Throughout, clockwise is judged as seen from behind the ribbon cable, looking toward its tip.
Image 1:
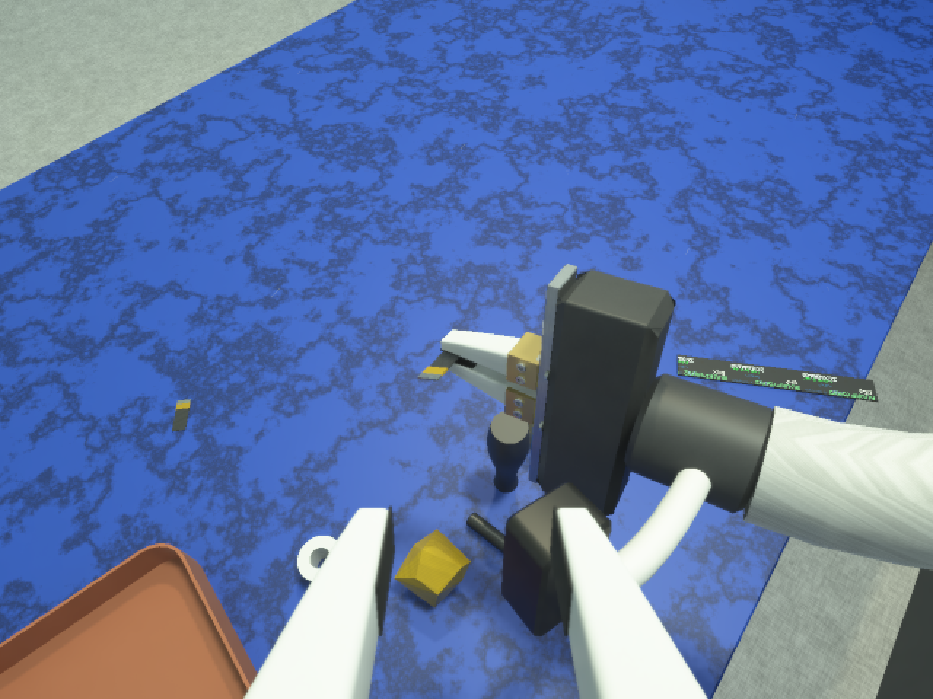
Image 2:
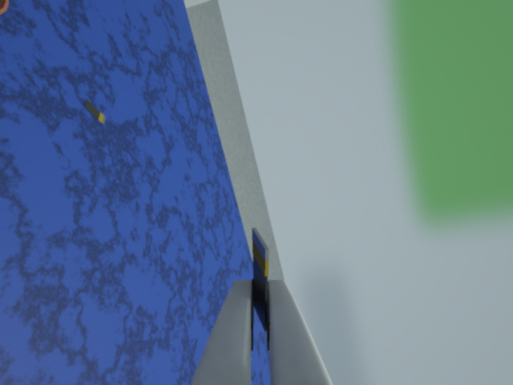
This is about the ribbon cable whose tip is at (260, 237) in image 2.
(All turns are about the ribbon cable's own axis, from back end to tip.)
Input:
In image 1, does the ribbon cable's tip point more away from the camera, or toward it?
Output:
Toward
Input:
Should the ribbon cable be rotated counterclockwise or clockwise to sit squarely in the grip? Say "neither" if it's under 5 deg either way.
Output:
Counterclockwise
